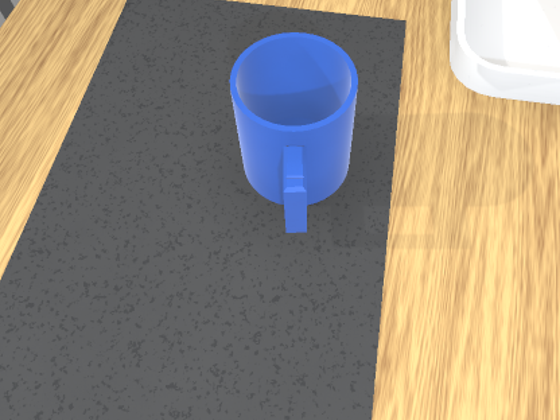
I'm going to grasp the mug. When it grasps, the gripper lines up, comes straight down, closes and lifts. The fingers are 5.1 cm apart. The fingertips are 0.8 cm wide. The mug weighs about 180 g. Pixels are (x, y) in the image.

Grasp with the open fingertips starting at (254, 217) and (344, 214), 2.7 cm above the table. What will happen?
It's held firmly, and lifts cleanly.
